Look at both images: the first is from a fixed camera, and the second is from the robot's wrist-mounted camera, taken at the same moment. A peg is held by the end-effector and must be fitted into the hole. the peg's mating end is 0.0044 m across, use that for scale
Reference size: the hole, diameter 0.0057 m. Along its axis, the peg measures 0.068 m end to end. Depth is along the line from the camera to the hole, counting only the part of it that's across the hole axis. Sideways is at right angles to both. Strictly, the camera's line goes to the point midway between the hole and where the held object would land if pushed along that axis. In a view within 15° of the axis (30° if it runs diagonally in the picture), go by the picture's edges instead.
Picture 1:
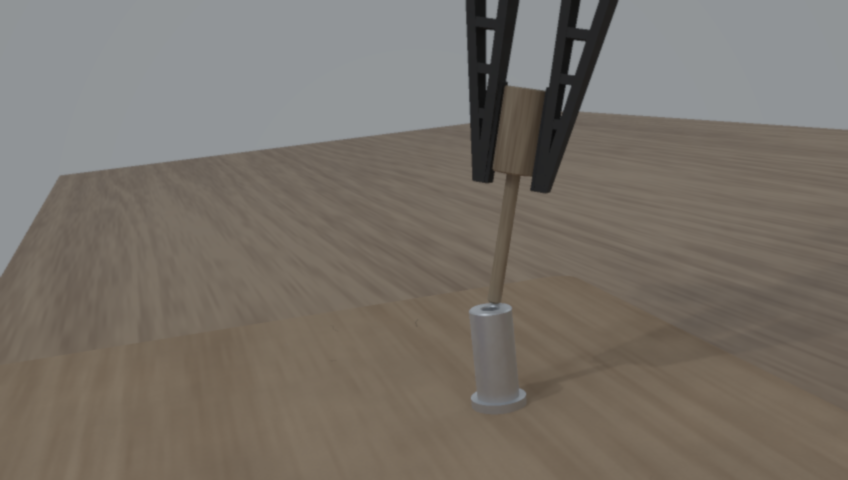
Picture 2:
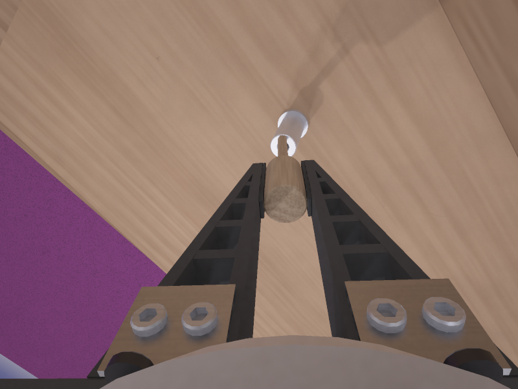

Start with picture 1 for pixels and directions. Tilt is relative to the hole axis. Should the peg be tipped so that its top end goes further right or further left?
left

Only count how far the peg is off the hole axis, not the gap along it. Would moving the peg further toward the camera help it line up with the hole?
Yes

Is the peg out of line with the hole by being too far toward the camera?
No

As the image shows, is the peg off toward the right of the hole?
Yes

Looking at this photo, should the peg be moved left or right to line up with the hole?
It should be moved left.

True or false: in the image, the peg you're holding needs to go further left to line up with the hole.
True

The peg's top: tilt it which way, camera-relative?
Toward the camera.

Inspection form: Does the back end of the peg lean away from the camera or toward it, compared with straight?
The back end leans 2° away from the camera.
